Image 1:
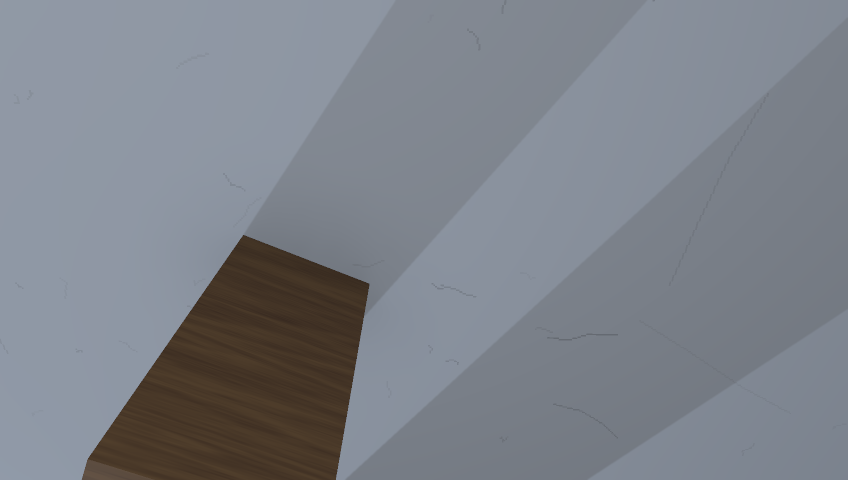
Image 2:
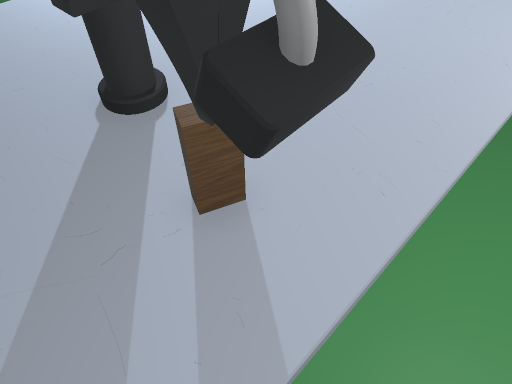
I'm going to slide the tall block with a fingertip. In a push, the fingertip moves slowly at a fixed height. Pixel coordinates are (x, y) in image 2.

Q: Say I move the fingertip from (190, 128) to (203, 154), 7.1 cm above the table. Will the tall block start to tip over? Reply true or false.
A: true
